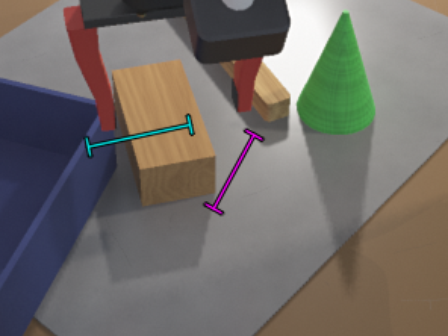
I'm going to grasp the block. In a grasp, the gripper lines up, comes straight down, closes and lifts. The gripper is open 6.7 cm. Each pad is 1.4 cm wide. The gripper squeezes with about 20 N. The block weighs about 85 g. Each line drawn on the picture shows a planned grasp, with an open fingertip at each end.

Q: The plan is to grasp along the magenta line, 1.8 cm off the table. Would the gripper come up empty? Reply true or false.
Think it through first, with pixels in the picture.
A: Open fingertips: (213, 208) and (253, 135)
Way in: clear.
Between the pads: nothing. They close 0.3 cm to the side of it.
Answer: true
